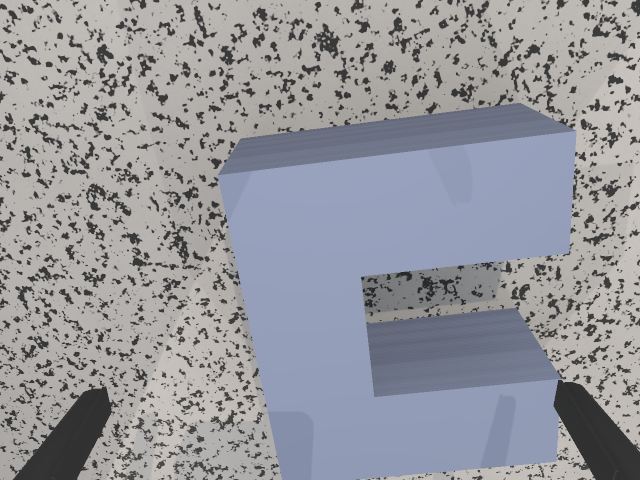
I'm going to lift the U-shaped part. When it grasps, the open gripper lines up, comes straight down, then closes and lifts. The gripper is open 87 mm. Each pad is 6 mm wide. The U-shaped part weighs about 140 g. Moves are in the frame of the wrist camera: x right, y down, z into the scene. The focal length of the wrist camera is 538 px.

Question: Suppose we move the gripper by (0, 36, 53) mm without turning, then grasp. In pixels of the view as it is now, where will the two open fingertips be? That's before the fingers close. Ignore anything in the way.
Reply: (180, 469) and (476, 465)

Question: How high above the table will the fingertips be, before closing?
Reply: 20 mm

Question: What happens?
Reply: The fingers miss it, and close on air.

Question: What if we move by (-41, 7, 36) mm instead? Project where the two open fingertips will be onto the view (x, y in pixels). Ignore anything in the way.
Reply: (8, 383) and (339, 378)
